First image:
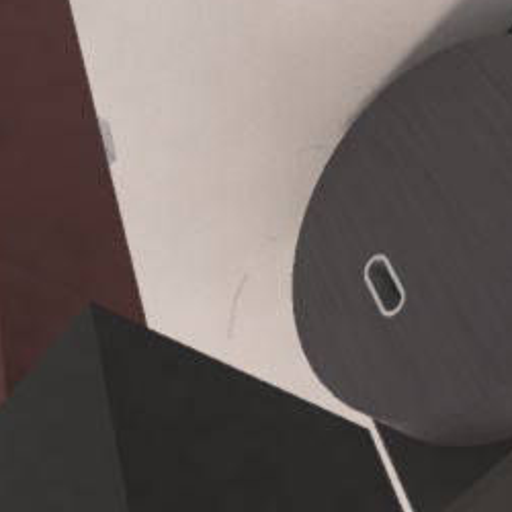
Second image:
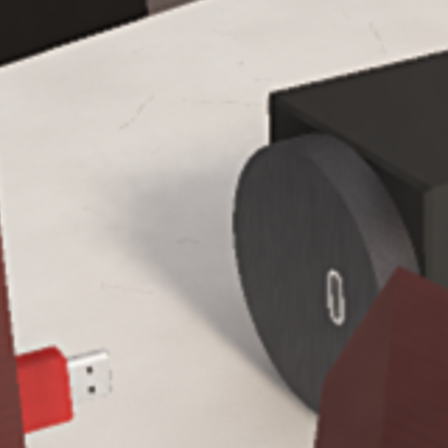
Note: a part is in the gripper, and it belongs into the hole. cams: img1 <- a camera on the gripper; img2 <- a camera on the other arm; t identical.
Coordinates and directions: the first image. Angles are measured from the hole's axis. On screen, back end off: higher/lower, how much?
Higher, 5°
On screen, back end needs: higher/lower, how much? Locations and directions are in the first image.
Lower, 5°
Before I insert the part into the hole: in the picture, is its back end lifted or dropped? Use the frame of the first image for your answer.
Lifted
